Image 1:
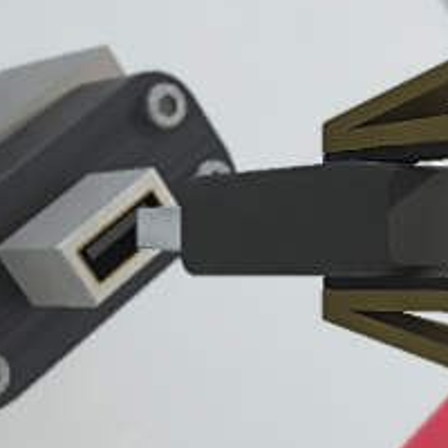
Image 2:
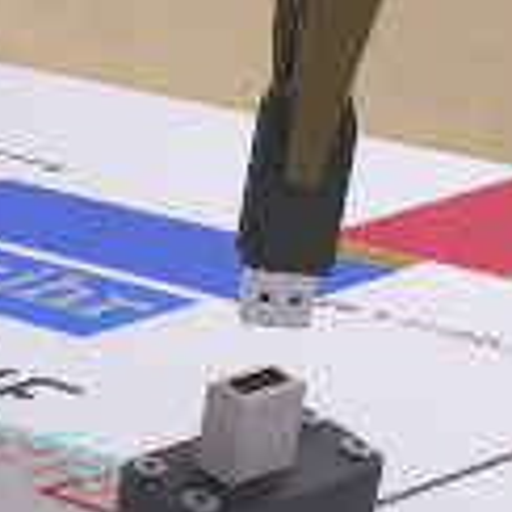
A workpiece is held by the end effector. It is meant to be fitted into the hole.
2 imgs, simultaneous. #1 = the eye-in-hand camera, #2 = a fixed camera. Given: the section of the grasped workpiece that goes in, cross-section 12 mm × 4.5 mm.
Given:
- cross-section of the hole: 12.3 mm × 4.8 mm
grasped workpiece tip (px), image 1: [183, 230]
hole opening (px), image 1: [125, 236]
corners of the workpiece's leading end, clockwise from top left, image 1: [136, 208], [228, 211], [228, 250], [136, 249]
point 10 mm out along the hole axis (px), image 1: [169, 234]
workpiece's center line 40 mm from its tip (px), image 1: [409, 219]
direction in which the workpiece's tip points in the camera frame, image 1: [-0.62, 0.00, 0.78]
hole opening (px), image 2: [258, 381]
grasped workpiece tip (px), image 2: [272, 321]
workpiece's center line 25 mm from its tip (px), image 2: [295, 194]
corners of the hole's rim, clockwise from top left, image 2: [224, 382], [271, 367], [291, 379], [244, 395]
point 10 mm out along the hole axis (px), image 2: [266, 331]
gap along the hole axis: 11.7 mm
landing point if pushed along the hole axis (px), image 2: [262, 380]
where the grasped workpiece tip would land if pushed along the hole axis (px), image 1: [132, 232]
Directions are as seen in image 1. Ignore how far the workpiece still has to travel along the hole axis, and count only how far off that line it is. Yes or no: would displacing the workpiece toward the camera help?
Yes
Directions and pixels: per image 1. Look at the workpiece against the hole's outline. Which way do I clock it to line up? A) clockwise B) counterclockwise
B
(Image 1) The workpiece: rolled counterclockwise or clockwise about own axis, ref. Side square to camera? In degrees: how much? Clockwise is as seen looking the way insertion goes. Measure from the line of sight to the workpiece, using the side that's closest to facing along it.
clockwise, 3 degrees
